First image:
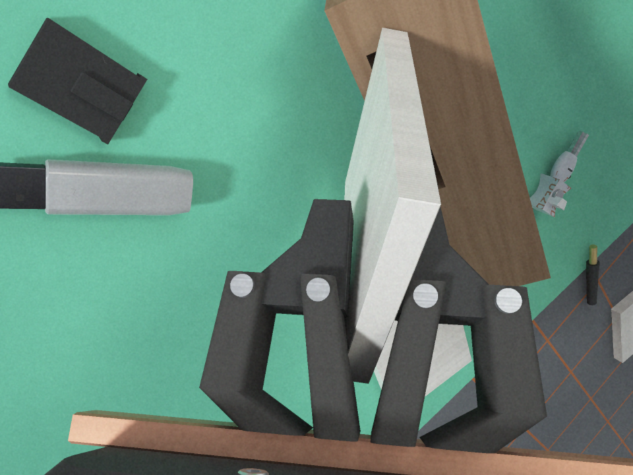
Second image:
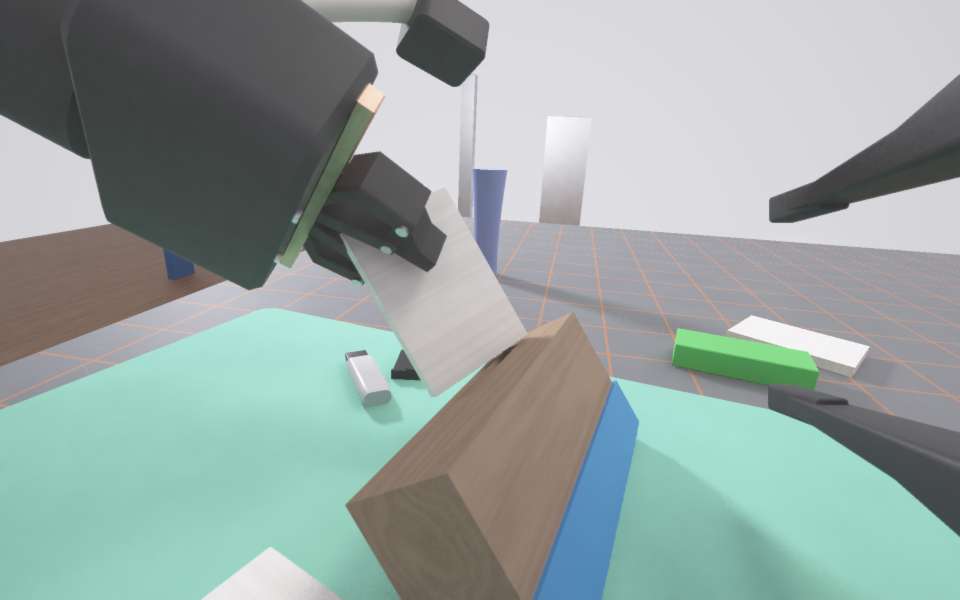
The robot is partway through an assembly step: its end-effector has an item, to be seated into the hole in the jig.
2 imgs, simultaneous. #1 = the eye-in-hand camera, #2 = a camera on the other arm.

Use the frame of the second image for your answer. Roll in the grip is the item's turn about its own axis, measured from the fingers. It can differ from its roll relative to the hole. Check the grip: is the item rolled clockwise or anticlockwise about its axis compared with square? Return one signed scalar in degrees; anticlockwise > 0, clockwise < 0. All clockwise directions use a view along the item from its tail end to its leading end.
-12

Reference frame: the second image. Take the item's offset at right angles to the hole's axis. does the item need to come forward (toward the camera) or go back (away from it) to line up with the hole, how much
forward, 11.7 mm

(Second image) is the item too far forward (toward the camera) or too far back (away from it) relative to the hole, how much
too far back, 11.7 mm

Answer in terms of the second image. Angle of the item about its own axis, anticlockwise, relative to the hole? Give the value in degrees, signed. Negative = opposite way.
-35

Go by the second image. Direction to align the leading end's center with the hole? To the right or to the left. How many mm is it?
right, 2.3 mm

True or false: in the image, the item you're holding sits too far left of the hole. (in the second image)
True

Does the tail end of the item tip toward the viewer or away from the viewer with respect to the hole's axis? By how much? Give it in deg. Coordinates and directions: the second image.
0°
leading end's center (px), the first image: (372, 115)
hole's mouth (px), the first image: (409, 126)
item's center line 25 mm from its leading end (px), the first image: (374, 162)
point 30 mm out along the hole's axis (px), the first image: (417, 185)
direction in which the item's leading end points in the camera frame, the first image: [0.06, -0.66, 0.75]
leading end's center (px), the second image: (481, 364)
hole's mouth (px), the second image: (490, 369)
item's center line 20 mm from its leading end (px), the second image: (458, 323)
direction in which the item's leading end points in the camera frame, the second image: [0.49, 0.87, 0.05]
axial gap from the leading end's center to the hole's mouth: 1.4 mm
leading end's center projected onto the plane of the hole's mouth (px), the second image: (482, 367)
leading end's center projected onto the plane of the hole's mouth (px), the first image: (372, 113)

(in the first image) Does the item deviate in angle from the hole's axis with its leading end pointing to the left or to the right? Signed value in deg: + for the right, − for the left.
0
